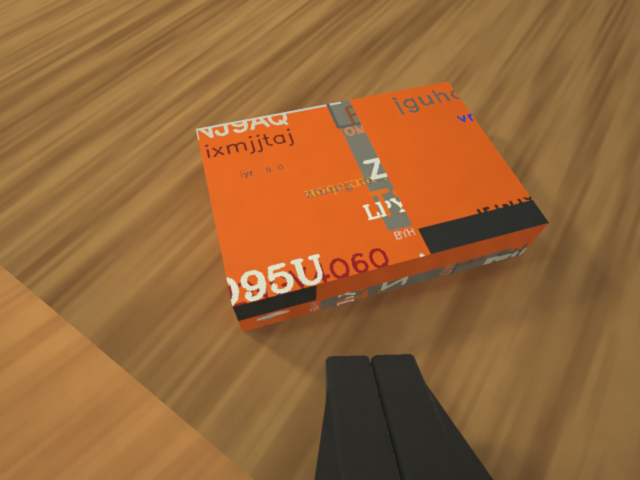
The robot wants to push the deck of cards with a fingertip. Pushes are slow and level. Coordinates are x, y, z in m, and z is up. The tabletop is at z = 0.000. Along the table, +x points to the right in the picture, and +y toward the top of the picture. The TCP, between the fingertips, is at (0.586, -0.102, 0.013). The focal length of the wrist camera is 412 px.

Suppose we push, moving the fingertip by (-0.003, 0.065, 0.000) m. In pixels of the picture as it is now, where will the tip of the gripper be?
(346, 179)

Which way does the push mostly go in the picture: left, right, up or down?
up

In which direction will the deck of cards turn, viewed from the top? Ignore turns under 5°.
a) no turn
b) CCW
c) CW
c
